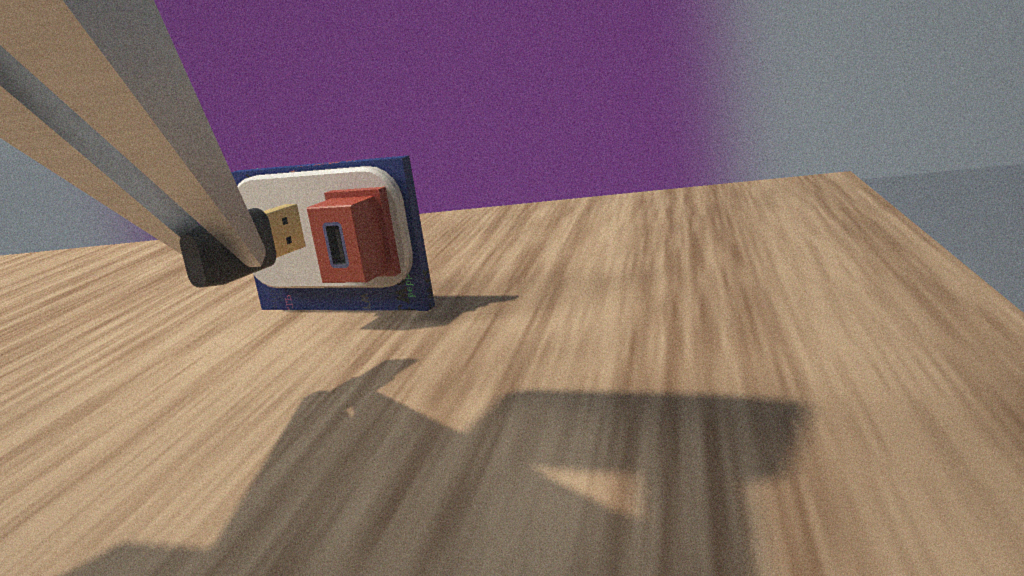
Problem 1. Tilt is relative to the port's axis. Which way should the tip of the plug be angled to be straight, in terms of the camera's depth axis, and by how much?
Away from the camera, 7°
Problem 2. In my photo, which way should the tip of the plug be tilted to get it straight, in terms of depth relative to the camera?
Away from the camera
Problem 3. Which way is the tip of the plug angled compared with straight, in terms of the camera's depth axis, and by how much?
Toward the camera, 7°
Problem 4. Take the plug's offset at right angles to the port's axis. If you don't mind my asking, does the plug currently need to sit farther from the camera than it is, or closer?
farther
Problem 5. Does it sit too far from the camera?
No.
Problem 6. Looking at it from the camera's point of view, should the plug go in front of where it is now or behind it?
behind
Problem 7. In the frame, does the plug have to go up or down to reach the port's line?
It has to go down in the frame.
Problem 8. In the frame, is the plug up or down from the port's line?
It's up from the line in the frame.
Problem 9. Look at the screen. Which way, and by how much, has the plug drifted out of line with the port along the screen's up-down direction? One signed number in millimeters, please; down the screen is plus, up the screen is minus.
-9.7 mm
